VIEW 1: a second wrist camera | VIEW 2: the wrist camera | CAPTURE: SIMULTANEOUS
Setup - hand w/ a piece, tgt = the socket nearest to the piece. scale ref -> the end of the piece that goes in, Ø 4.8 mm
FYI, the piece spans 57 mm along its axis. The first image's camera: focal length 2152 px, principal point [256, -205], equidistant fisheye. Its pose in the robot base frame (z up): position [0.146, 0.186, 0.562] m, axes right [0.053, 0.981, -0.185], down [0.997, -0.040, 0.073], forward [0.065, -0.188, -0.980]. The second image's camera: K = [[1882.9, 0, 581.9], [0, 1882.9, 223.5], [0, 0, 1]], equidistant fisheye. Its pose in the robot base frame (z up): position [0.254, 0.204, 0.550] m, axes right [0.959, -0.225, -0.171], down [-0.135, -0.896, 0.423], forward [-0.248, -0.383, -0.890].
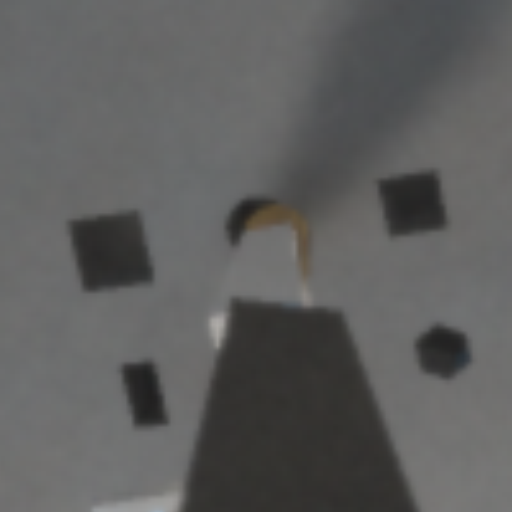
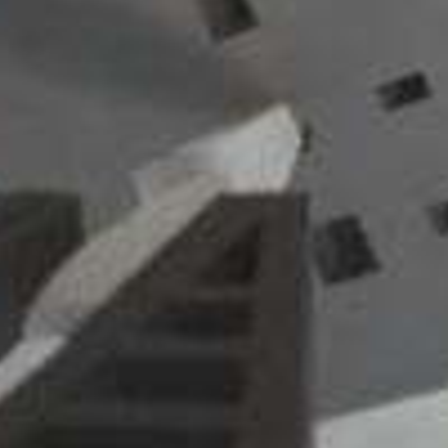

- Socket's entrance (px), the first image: [259, 229]
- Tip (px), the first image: [277, 233]
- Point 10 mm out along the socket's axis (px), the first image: [234, 265]
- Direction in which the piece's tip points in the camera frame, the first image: [0.02, -0.19, 0.98]
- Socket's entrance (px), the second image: [283, 133]
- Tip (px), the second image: [278, 120]
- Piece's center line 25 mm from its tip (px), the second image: [200, 190]
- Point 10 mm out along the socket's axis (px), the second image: [246, 179]
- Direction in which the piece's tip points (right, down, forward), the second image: [0.08, -0.26, 0.96]
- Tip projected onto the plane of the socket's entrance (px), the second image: [281, 117]
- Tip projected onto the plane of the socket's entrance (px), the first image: [278, 231]
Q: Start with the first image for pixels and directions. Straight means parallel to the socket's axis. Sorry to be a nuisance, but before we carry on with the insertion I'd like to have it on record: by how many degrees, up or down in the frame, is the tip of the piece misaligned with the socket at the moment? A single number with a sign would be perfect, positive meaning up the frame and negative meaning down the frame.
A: +7°
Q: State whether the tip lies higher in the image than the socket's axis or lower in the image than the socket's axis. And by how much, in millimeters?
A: 0 mm
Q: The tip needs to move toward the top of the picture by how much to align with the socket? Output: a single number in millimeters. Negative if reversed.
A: 0
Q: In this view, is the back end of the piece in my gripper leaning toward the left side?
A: No
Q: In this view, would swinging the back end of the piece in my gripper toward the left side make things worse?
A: No
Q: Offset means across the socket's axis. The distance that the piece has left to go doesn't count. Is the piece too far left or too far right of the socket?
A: right
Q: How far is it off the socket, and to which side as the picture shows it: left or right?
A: 1 mm to the right
